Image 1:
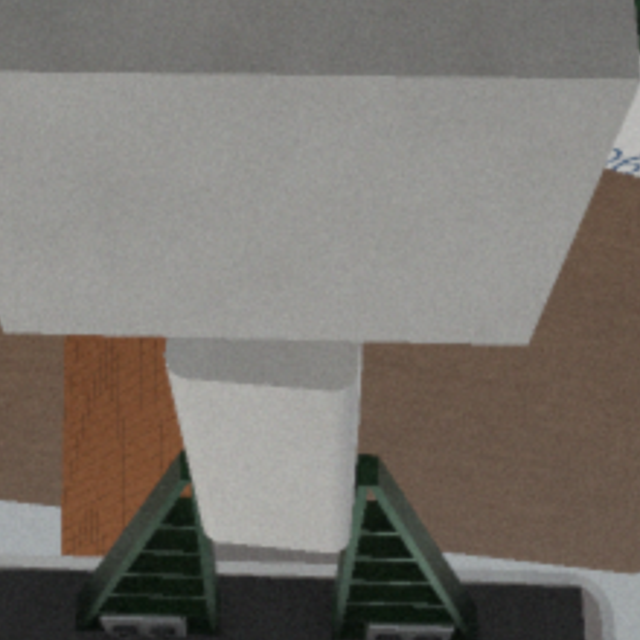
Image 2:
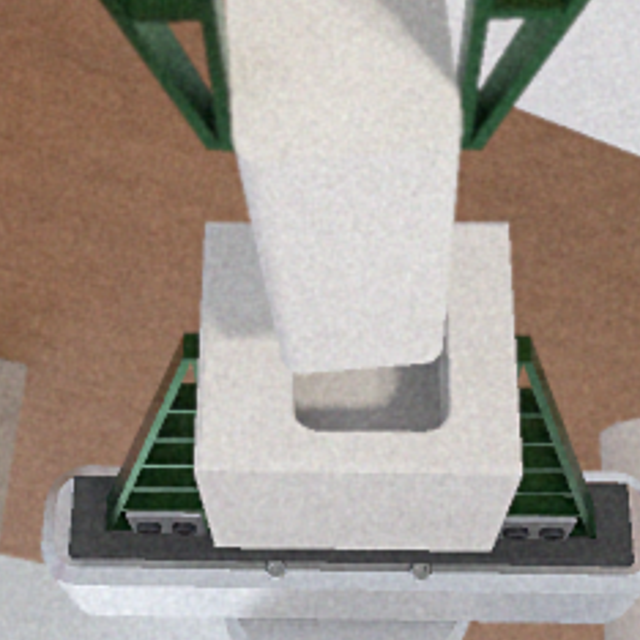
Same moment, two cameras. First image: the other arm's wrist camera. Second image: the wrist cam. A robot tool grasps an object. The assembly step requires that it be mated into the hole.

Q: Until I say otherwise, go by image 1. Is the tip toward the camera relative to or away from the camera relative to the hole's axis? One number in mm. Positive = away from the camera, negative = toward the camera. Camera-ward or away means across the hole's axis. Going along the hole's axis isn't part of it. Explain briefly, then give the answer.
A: Image 1: tip at [267, 297], hole at [244, 172]
Image 2: tip at [356, 292], hole at [370, 356]
Let g be the gap along the axis, d the offset away from image 1's camera, and s the offset to the right in image 1
s ≈ 2.7 mm
In image 1 it looks 15.2 mm out along the axis: 0.47 g - 0.88 d + 0.02 s = 15.2
In image 2 it looks 9.0 mm out along the axis: 0.36 g + 0.93 d - 0.06 s = 9.0
Solving: g = 29.4 mm, d = -1.5 mm
=> -1.5
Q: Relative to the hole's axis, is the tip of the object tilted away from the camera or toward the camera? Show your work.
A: Tip at [267, 297]
50 mm back along its center line: [278, 439]
If it were straight, that would be at [264, 428]
The difference has a component of 11.1 px toward the camera
At about 6.34 px/mm, that's 11.1 / 6.34 = 1.8 mm
Its rear end leans asin(1.8 / 50) = 2° that way, so its tip points away from the camera
=> Away
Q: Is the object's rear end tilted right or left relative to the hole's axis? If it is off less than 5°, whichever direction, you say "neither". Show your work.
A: Tip at [267, 297]
50 mm back along its center line: [278, 439]
If it were straight, that would be at [264, 428]
The difference has a component of 14.0 px right
At about 6.64 px/mm, that's 14.0 / 6.64 = 2.1 mm
Its rear end leans asin(2.1 / 50) = 2° that way, so its tip points left
=> neither
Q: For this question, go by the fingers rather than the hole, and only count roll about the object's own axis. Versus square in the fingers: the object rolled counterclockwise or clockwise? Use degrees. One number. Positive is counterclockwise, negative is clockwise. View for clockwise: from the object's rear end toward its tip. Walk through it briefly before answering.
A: Across its tip, its midline runs from [173, 289] to [363, 304]
Square in the fingers, that would run from [173, 296] to [363, 297]
So it's rolled about 5° counterclockwise
=> 5
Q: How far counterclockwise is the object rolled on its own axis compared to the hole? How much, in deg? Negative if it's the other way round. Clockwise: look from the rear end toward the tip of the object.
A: 5
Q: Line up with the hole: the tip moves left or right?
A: Left
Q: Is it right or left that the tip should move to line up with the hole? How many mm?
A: Left, 2.7 mm
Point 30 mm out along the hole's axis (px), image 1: [245, 286]
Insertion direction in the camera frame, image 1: [-0.05, -0.43, -0.90]
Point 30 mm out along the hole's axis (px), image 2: [375, 281]
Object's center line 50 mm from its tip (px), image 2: [345, 132]
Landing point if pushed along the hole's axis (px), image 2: [353, 364]
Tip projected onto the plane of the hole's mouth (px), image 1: [270, 185]
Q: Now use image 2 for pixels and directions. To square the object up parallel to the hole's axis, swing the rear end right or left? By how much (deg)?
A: Right, 2°
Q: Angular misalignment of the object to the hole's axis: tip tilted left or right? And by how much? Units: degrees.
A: Right, 2°
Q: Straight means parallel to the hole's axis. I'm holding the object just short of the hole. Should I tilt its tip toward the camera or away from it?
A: Toward the camera.
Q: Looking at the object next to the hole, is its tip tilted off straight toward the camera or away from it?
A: Its tip is tilted off away from the camera.
